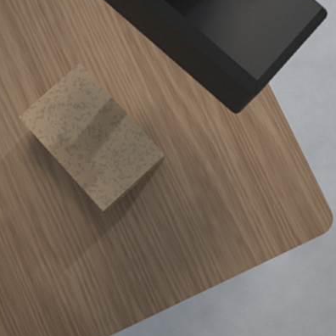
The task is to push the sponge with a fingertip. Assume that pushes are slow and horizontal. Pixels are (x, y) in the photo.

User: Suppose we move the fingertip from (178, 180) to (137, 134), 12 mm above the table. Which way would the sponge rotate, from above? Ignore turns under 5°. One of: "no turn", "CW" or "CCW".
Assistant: CCW
